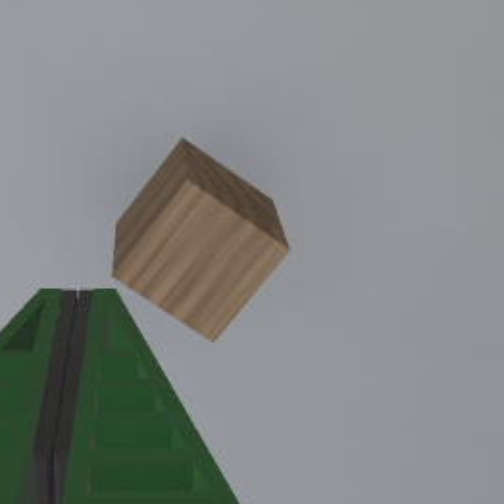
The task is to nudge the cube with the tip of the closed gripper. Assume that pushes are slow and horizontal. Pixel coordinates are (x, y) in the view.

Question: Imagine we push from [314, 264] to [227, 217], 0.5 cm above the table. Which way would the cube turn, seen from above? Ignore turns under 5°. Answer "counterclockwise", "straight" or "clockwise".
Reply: counterclockwise
